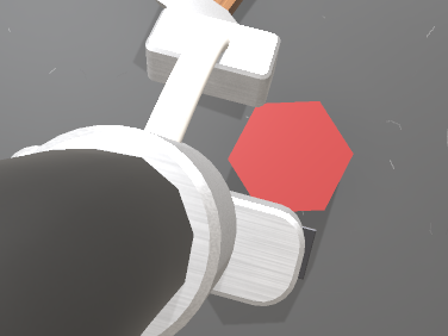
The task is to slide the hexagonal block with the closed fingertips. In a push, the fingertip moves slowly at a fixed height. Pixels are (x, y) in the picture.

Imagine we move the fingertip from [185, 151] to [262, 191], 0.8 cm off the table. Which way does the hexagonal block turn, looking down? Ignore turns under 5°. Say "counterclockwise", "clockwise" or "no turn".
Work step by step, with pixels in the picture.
In the picture, it goes mostly right.
The center of mass is at [290, 157].
The push's line passes below the center of mass.
Pushing right, below the center of mass, turns it counterclockwise.
Answer: counterclockwise
